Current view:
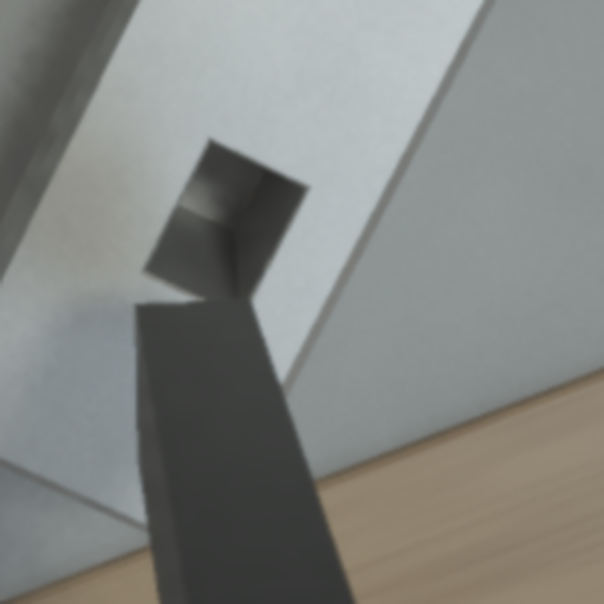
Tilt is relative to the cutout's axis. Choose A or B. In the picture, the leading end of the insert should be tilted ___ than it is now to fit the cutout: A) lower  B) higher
A

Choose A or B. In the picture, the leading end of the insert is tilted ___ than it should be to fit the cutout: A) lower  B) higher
B

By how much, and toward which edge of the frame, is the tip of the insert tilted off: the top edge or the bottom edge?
2° toward the top edge

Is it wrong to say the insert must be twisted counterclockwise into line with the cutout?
Yes

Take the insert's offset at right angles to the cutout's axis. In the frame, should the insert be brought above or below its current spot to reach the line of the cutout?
Above

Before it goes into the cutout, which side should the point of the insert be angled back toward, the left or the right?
It should be angled back toward the right.

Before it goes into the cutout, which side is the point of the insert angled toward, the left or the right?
It's angled toward the left.

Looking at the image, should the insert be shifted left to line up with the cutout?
No
